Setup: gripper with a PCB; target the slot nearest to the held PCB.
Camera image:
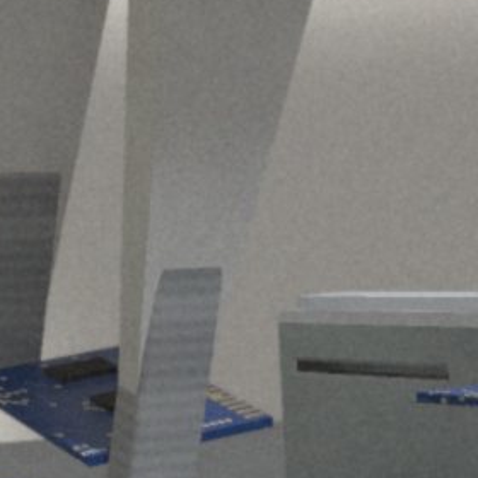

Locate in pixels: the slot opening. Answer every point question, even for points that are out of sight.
(366, 370)

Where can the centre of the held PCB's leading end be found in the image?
(201, 382)

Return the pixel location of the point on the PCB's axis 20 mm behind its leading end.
(91, 405)

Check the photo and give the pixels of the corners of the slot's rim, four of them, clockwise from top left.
(293, 360), (445, 368), (446, 380), (294, 371)

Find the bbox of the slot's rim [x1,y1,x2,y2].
[293, 360, 446, 380]

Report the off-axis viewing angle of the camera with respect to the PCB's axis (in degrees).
58

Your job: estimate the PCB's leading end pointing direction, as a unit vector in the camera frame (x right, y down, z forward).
[0.89, -0.17, 0.43]

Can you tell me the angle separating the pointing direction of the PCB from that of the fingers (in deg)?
97

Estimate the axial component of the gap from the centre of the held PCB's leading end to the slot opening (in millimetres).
32.0

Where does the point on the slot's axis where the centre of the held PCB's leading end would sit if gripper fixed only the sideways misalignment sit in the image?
(203, 387)

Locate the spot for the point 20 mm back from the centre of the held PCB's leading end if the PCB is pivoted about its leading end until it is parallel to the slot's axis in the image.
(92, 394)

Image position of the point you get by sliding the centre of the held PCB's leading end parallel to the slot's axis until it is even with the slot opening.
(363, 365)

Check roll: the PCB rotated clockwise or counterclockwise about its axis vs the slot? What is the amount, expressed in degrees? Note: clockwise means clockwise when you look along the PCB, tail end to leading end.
16 degrees clockwise

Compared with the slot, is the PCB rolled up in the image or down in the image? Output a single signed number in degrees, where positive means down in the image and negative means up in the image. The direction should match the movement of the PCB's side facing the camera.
16

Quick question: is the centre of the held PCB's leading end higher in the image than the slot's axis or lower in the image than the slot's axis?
higher

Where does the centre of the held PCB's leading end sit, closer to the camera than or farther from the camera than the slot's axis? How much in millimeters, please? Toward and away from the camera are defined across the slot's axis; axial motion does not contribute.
0.5 mm farther

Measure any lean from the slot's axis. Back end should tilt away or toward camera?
toward

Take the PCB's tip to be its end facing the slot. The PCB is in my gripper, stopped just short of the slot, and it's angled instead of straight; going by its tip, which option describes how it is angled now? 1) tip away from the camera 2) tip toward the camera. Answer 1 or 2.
2
